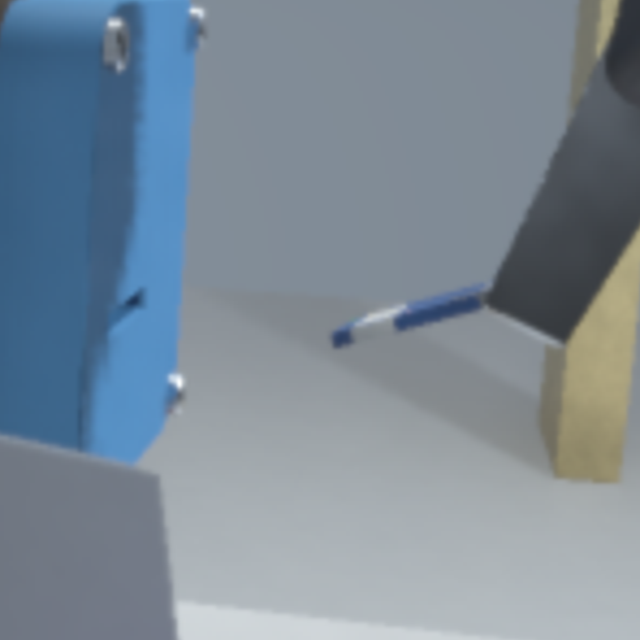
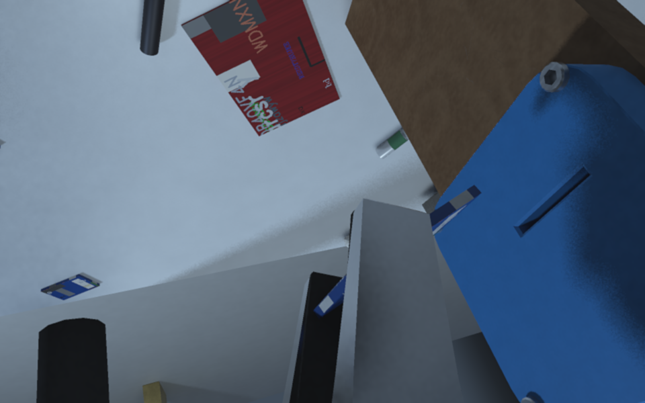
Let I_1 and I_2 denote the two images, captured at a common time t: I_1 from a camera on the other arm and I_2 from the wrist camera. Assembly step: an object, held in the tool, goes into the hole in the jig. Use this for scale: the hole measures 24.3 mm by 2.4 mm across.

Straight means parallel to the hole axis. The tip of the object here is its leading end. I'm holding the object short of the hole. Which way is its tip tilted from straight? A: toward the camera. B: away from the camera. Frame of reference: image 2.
B
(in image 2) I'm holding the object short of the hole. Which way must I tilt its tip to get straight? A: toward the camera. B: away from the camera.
A
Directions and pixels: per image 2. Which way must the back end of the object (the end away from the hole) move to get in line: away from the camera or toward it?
Away from the camera
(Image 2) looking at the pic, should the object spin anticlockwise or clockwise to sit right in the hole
anticlockwise
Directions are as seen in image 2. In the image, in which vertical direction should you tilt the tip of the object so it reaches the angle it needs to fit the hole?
Down
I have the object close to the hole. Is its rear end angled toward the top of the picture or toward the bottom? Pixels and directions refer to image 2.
Bottom
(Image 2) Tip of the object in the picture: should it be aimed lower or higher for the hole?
lower
